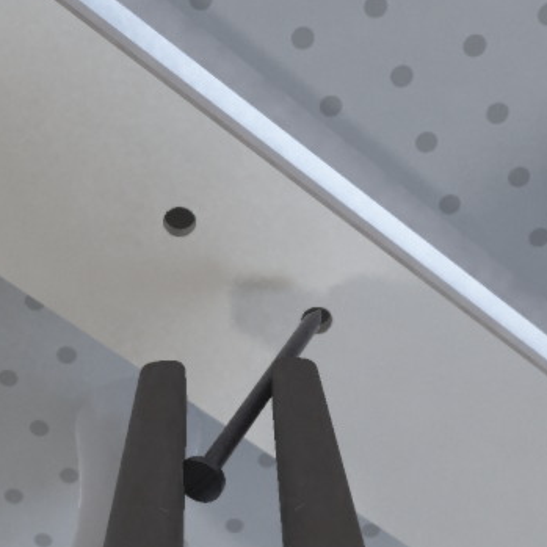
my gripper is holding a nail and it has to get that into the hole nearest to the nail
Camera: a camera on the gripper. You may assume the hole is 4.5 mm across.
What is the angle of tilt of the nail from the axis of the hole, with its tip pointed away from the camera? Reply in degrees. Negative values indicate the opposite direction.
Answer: 6
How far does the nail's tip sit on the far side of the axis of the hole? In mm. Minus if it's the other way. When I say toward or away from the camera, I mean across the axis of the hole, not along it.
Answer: -6.5
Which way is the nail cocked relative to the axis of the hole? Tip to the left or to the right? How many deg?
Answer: right, 21°
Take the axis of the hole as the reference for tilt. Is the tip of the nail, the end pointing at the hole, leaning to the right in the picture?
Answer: Yes
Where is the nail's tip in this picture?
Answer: (320, 310)
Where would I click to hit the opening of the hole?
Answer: (316, 321)
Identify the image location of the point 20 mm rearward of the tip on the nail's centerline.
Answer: (270, 381)
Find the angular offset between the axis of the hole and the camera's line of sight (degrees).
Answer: 30°
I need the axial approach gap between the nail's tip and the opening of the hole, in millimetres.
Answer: 8.7 mm
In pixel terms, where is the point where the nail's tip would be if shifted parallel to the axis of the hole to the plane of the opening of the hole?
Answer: (315, 280)
